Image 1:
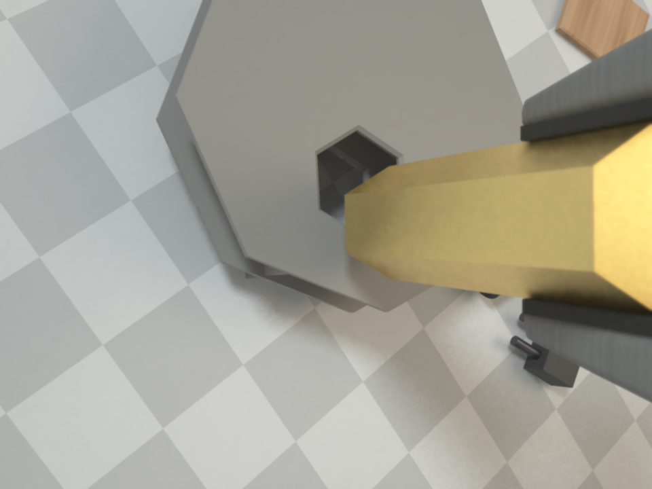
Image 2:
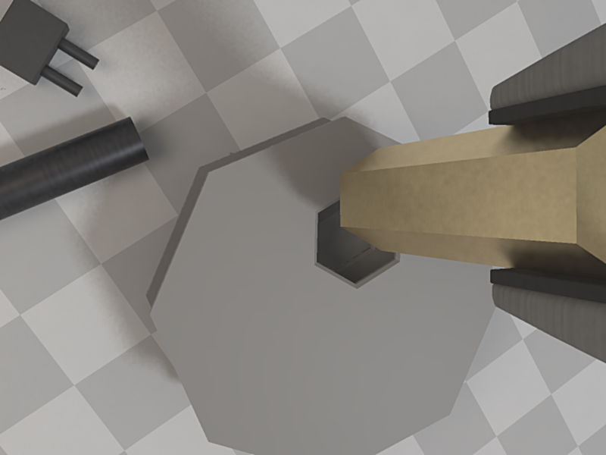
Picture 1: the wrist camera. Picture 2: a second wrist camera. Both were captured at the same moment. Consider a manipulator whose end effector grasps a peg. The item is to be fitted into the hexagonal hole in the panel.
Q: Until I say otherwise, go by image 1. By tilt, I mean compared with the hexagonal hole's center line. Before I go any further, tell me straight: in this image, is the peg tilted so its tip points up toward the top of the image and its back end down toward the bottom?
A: Yes
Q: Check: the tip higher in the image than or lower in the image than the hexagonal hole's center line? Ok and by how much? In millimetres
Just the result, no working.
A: 10.3 mm lower
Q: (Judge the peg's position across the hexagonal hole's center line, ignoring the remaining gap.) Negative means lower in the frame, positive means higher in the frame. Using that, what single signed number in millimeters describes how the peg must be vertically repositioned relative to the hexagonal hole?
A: +10.3 mm
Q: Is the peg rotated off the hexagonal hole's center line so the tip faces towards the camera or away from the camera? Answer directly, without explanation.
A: away
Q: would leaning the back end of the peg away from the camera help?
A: yes
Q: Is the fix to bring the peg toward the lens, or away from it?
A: Away from the lens, 3.3 mm.
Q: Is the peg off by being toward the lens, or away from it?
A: Toward the lens, 3.3 mm.
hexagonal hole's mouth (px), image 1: (362, 182)
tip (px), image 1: (389, 222)
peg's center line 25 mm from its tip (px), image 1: (452, 221)
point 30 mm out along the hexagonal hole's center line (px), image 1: (438, 154)
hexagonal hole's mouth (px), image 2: (358, 237)
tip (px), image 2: (380, 199)
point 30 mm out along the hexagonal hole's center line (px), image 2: (410, 260)
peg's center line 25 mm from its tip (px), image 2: (439, 198)
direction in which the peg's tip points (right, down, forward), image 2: [-0.36, -0.02, 0.93]
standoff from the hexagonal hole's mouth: 11.6 mm
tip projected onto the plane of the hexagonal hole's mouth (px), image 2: (362, 194)
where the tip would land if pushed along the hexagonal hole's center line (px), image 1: (363, 229)
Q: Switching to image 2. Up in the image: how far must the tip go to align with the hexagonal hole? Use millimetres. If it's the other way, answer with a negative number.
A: -10.4
